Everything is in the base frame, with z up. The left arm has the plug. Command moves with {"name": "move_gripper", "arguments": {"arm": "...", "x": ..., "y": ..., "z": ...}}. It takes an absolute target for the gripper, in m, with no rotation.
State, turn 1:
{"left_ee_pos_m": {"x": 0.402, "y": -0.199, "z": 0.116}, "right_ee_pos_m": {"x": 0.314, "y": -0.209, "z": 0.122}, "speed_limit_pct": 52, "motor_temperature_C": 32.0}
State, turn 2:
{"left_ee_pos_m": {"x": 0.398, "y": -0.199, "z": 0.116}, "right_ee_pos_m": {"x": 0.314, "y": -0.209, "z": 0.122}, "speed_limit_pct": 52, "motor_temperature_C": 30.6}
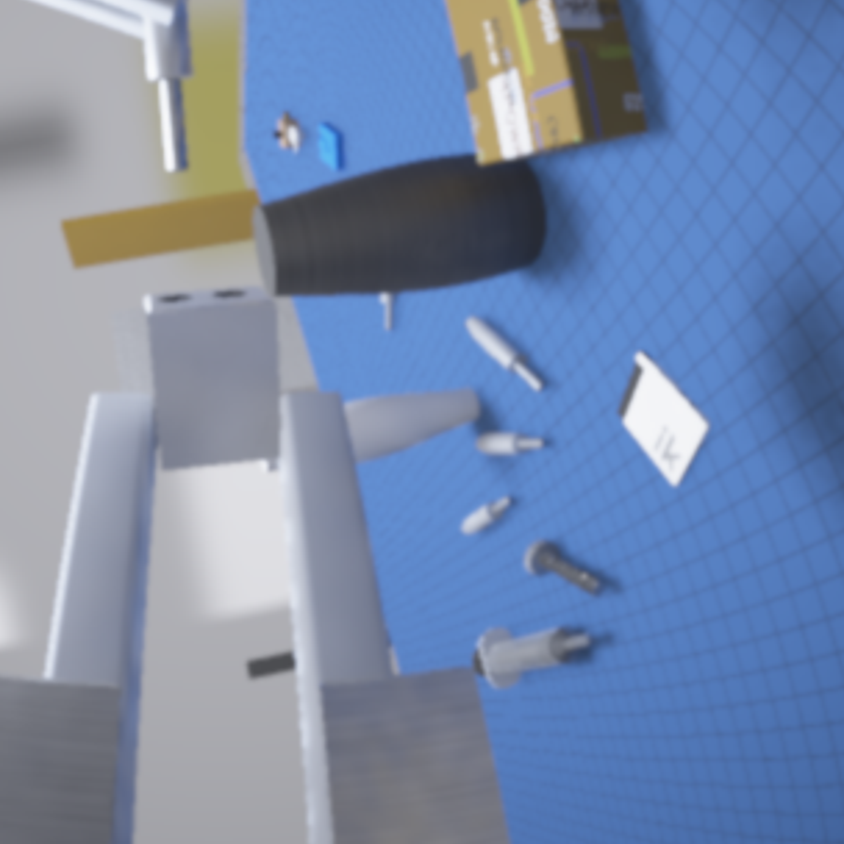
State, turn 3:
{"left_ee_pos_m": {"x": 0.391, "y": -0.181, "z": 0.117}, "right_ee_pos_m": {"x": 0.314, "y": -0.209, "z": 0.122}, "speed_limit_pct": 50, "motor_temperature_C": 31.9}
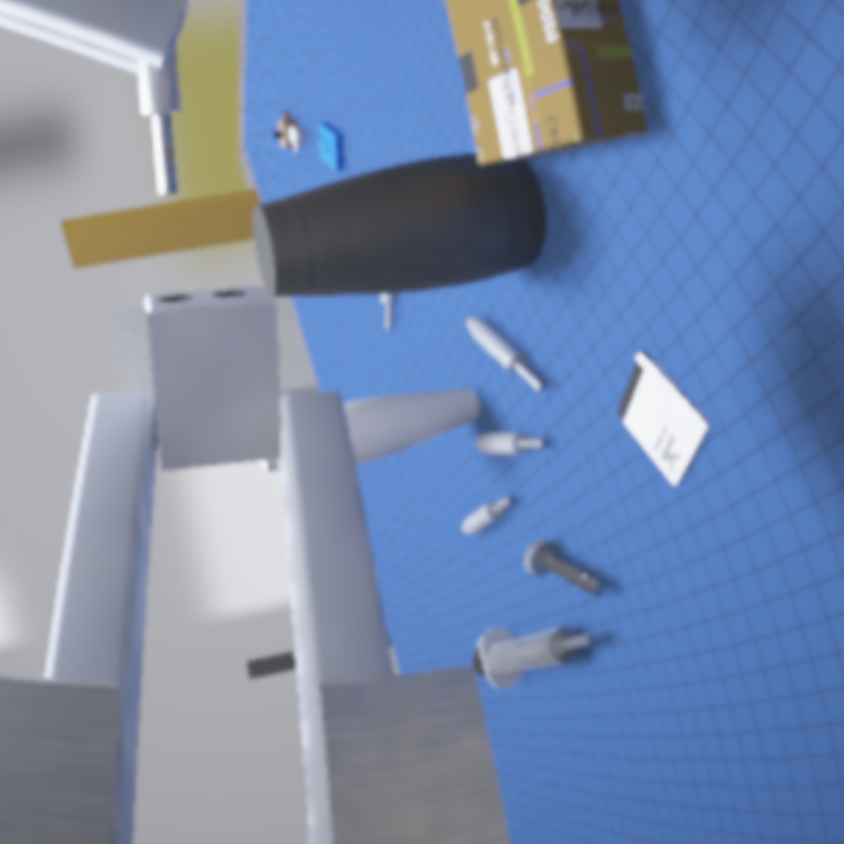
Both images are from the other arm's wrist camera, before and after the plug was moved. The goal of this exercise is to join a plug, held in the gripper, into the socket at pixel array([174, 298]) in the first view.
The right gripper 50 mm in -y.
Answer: {"name": "move_gripper", "arguments": {"arm": "right", "x": 0.314, "y": -0.259, "z": 0.122}}
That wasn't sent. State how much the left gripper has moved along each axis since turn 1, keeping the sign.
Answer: {"x": -0.011, "y": 0.018, "z": 0.001}
